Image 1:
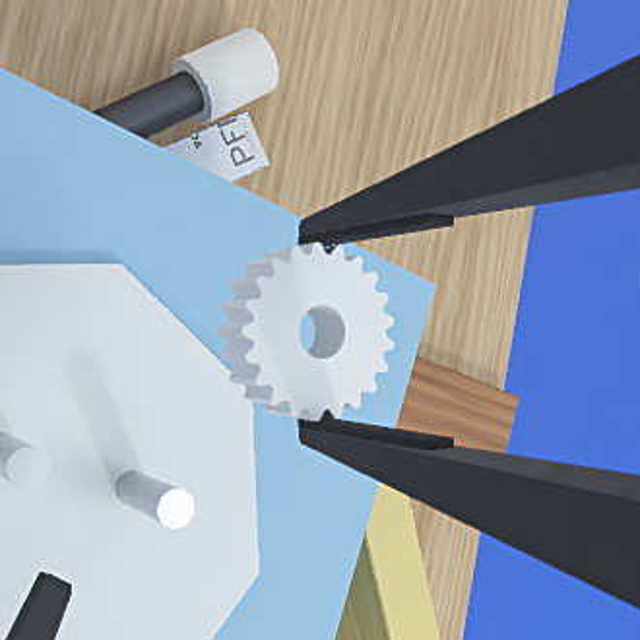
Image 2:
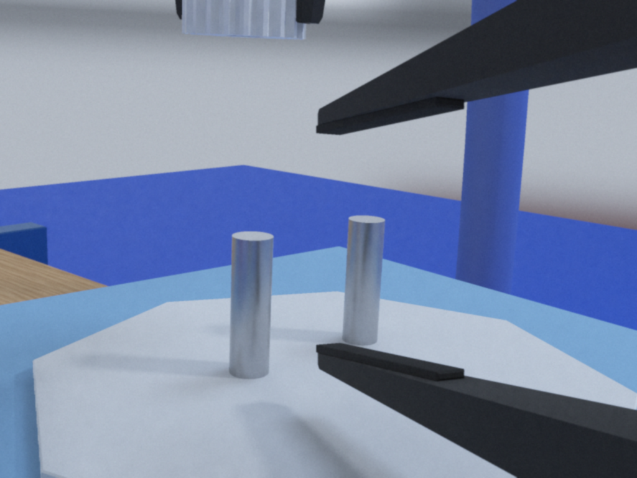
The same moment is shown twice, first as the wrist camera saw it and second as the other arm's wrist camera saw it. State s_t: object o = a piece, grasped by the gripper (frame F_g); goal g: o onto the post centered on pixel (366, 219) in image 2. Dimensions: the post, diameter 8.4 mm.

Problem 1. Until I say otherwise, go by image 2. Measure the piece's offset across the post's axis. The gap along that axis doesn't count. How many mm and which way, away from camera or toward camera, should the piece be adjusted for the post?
23.5 mm toward the camera.
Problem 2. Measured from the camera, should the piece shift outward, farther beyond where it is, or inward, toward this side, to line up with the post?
Inward
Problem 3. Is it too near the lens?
No
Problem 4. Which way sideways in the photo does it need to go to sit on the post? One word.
right
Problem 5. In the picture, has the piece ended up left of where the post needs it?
Yes
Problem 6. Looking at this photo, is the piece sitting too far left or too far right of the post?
It's sitting too far left.
